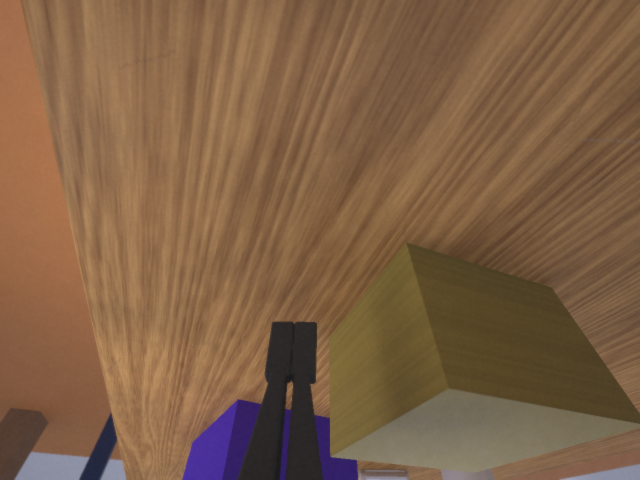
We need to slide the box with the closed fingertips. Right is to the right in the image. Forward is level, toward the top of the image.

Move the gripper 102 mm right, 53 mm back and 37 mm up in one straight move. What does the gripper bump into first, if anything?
The box

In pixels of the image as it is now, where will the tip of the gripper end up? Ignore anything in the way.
(525, 467)

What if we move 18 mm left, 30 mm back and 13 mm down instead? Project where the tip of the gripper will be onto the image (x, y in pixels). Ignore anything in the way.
(265, 334)

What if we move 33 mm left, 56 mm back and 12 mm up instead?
(235, 405)

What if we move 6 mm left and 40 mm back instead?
(287, 368)
